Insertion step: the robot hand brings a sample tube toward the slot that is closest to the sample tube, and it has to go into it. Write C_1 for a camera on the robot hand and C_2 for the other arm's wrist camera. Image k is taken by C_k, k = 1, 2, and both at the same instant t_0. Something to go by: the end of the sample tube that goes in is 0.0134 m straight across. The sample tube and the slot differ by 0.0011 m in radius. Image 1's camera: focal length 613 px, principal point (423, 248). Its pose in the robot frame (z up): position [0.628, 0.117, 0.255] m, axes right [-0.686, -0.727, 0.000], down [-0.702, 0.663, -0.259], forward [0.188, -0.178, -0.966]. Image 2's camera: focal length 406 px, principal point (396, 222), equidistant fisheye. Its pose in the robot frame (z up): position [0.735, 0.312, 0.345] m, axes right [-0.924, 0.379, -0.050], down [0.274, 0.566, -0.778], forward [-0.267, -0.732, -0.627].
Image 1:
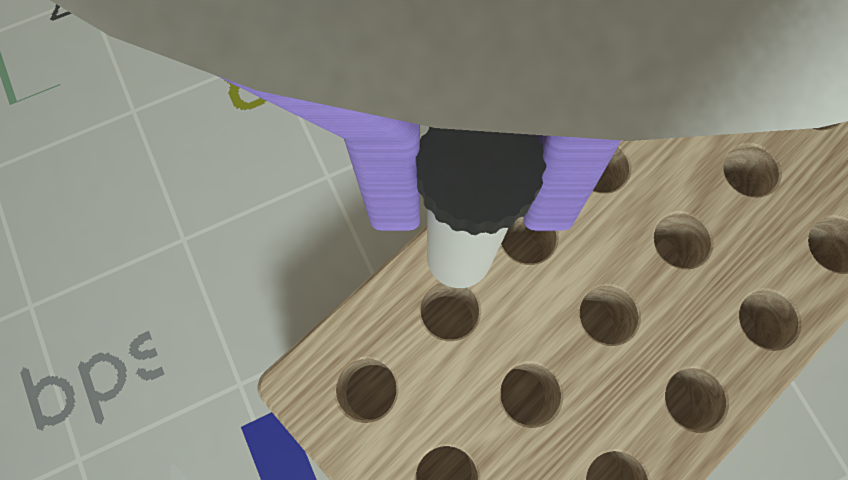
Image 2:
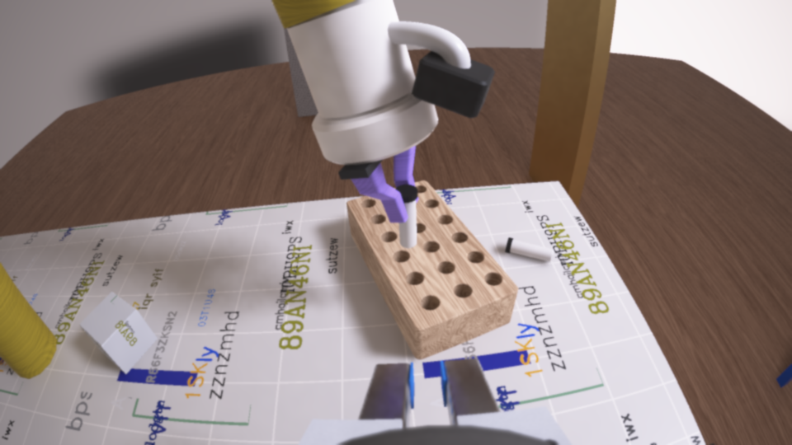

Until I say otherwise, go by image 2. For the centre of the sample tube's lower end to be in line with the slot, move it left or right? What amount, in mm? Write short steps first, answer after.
Lower end at (408, 243), slot at (414, 278)
Gap along the axis ≈ 38.2 mm
Pushed straight in, it lands at (409, 276)
Its miss has a component of 5.1 px left
Scale that way ≈ 1.17 px/mm
Offset = 5.1 / 1.17 = 4.4 mm
Answer: 4.4 mm right
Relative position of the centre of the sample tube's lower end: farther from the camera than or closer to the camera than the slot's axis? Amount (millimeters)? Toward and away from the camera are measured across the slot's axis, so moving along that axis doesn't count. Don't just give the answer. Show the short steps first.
Lower end at (408, 243), slot at (414, 278)
Gap along the axis ≈ 38.2 mm
Pushed straight in, it lands at (409, 276)
Its miss has a component of 1.7 px farther from the camera
Scale that way ≈ 0.85 px/mm
Offset = 1.7 / 0.85 = 2.0 mm
Answer: 2.0 mm farther
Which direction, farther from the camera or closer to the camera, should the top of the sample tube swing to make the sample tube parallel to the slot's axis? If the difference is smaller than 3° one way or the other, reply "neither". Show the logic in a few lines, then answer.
If it were straight, the sample tube would be seen about 48° from end-on
It's seen about 48° from end-on
Its top leans 48 - 48 = 0°
Answer: neither
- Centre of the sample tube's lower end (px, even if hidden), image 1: (458, 257)
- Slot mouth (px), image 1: (449, 309)
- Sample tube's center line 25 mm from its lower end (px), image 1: (467, 221)
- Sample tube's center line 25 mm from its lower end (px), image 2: (407, 218)
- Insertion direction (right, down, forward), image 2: [0.05, 0.78, 0.63]
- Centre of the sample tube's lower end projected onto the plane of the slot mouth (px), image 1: (451, 292)
